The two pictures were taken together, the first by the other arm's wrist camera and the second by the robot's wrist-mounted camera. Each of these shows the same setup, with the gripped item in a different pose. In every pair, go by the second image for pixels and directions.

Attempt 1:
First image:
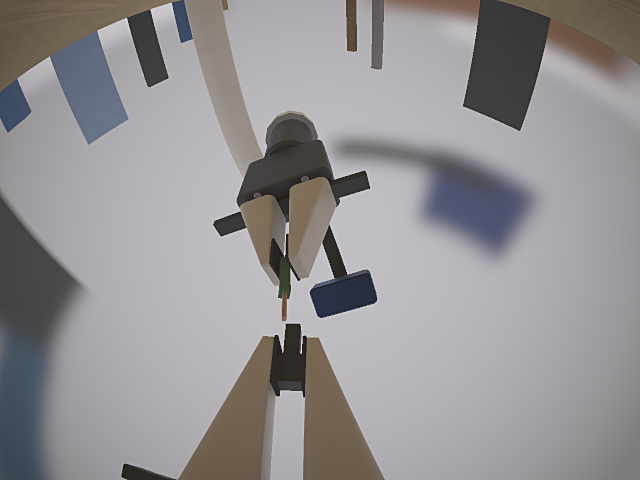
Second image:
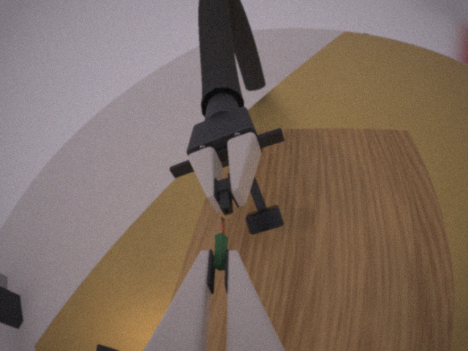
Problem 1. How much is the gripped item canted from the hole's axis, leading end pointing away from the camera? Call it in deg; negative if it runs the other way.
-1
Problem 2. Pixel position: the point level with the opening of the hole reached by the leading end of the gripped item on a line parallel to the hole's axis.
(222, 215)
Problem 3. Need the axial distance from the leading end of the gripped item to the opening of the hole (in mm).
2.5

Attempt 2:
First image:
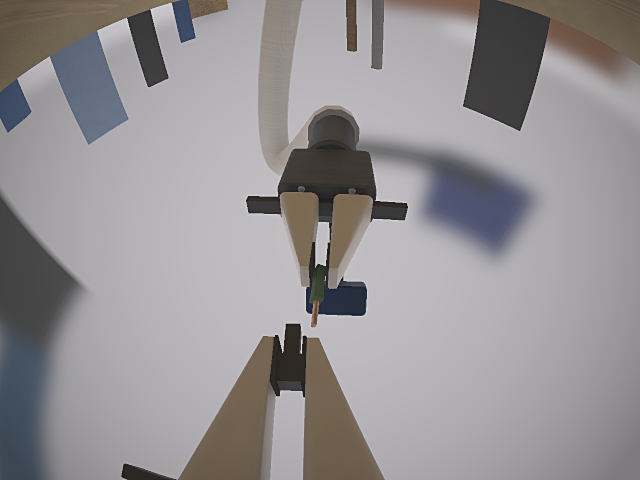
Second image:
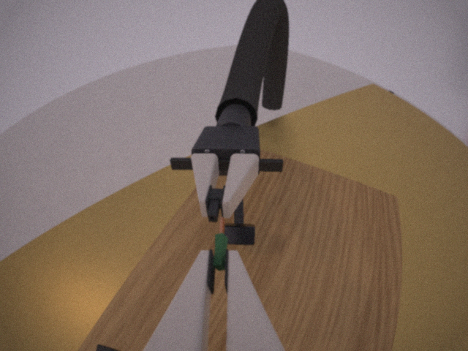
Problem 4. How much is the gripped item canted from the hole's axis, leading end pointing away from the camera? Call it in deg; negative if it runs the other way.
-2
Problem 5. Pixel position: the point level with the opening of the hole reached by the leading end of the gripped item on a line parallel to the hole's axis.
(223, 212)
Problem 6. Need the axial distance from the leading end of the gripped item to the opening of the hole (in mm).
5.6

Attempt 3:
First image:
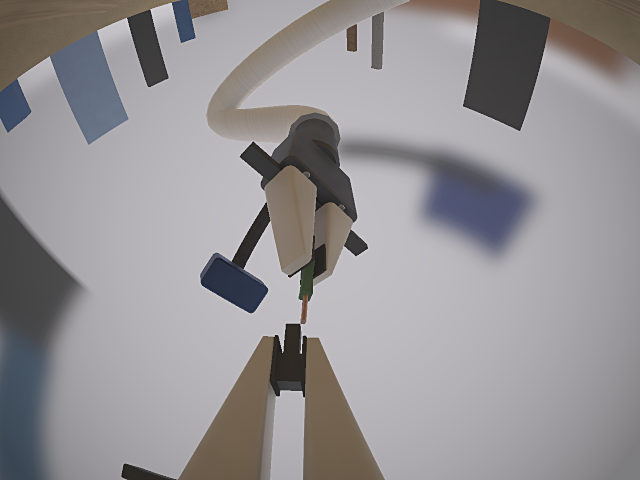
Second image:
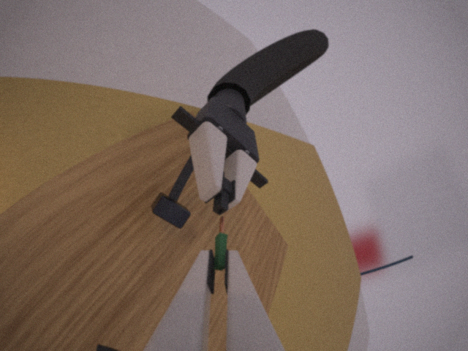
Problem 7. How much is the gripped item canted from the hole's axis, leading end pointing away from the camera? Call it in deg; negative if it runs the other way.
-2
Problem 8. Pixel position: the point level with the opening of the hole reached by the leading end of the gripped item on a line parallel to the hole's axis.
(222, 216)
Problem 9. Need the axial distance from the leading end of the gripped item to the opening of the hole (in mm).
1.3

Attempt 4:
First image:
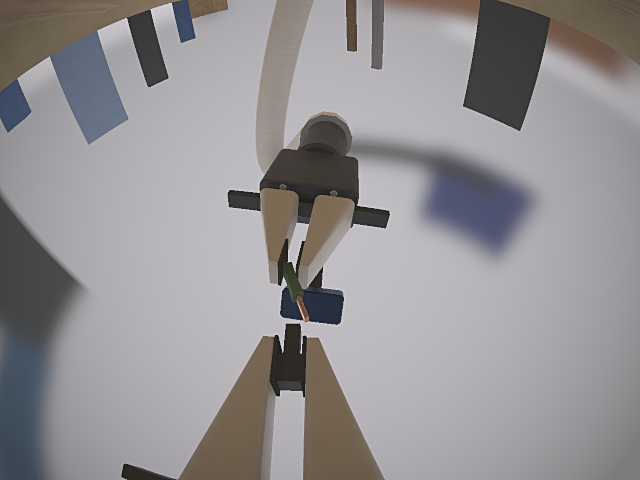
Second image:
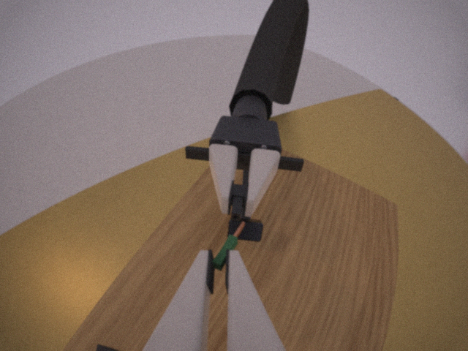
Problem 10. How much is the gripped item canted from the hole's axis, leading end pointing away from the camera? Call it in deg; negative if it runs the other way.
1
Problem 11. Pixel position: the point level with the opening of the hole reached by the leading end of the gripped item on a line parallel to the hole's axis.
(243, 218)
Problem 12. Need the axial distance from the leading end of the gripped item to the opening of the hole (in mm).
4.2

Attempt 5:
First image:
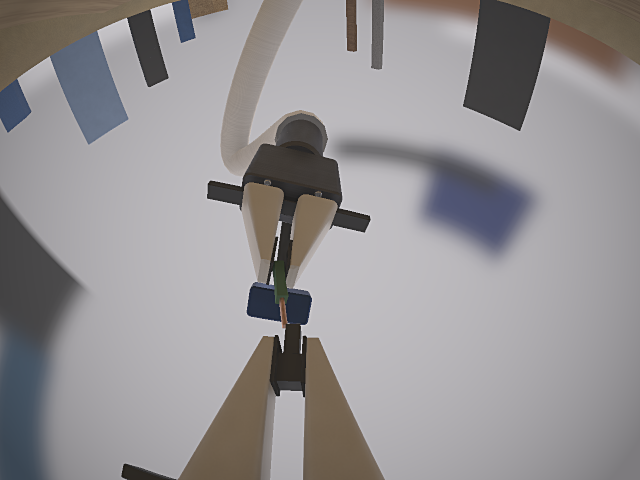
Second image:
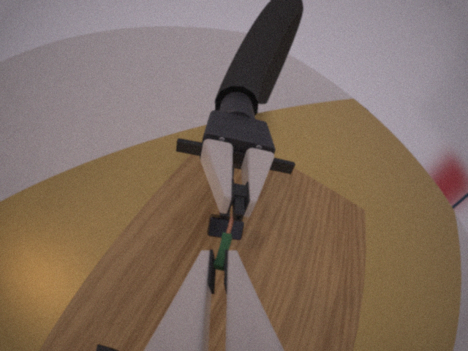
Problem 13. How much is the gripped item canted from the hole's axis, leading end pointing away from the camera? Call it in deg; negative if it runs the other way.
-4
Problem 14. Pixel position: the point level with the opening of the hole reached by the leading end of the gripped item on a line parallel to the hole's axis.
(232, 217)
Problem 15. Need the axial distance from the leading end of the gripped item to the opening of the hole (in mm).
0.4

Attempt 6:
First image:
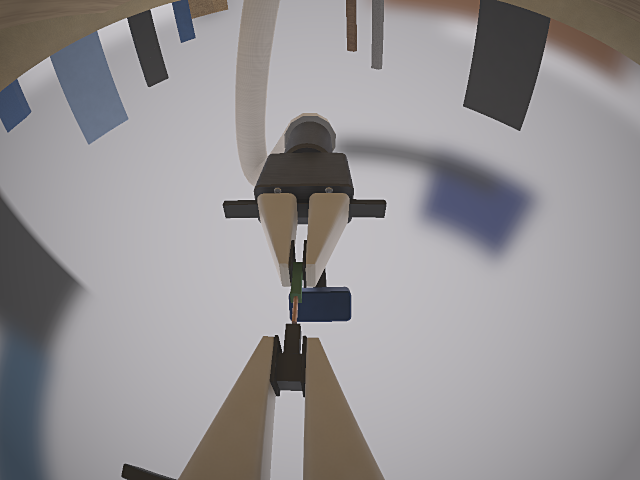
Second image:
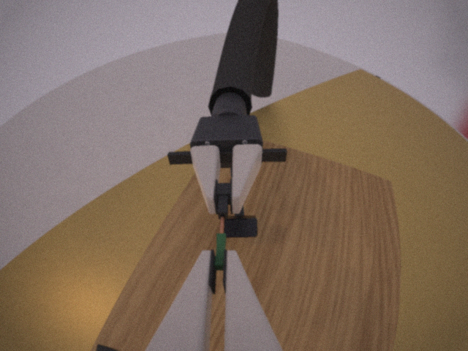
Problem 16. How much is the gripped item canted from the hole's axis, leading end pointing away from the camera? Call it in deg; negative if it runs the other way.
0
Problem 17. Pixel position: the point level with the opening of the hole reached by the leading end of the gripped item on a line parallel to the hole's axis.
(222, 216)
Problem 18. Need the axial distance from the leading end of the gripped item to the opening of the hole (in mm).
2.3
